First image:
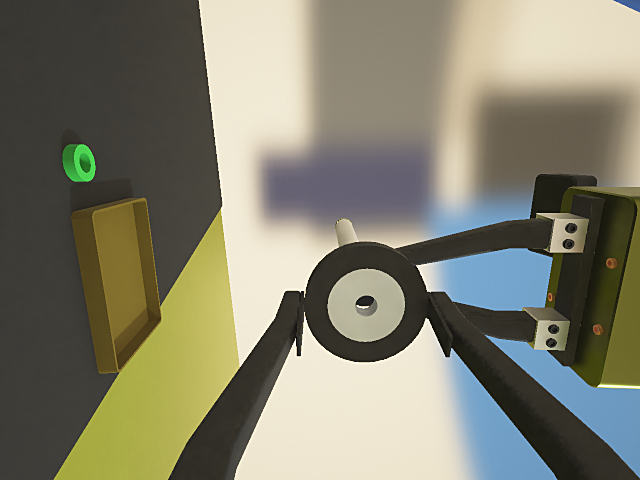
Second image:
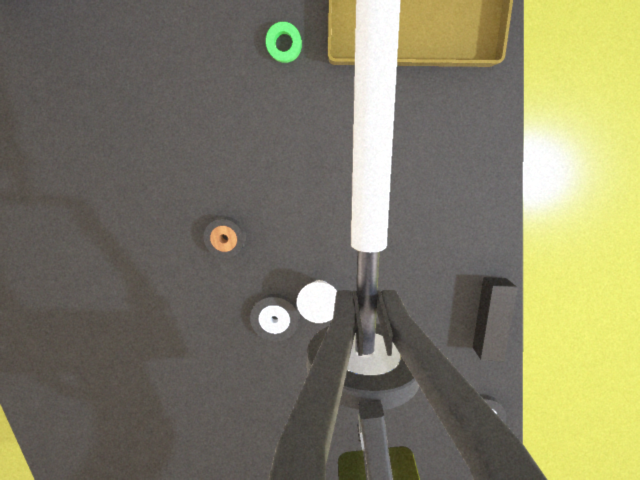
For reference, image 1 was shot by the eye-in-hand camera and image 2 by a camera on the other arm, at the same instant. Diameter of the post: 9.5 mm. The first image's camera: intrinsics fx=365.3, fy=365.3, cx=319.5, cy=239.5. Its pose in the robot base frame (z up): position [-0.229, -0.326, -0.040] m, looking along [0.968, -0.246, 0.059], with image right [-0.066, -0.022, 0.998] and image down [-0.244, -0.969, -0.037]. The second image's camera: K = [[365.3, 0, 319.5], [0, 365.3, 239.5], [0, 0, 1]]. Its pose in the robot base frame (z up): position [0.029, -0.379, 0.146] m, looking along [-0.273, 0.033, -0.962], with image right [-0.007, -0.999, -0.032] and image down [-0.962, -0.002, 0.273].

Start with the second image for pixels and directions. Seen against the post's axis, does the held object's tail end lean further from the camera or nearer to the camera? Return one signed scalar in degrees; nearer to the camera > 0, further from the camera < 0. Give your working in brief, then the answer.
Leading end at [364, 350]
10 mm back along its center line: [362, 368]
If it were straight, that would be at [363, 367]
The difference has a component of 0.2 px nearer to the camera
At about 1.35 px/mm, that's 0.2 / 1.35 = 0.1 mm
Its tail end leans asin(0.1 / 10) = 1° that way, so its leading end points further from the camera
=> 1

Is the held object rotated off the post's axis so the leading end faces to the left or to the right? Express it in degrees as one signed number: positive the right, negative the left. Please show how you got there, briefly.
Leading end at [364, 350]
10 mm back along its center line: [362, 368]
If it were straight, that would be at [363, 367]
The difference has a component of 0.9 px to the left
At about 2.05 px/mm, that's 0.9 / 2.05 = 0.4 mm
Its tail end leans asin(0.4 / 10) = 2° that way, so its leading end points to the right
=> 2
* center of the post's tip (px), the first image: [363, 297]
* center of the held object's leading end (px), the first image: [363, 298]
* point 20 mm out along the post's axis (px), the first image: [368, 316]
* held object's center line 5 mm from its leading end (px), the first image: [364, 302]
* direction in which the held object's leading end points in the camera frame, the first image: [-0.01, -0.20, 0.98]
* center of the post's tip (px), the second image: [364, 348]
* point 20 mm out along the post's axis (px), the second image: [363, 382]
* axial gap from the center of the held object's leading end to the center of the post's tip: 1.4 mm
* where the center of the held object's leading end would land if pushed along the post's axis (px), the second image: [364, 348]
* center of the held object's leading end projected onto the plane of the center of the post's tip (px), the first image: [363, 297]

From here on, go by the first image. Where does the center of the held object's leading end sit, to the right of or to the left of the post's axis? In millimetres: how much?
left, 0.1 mm
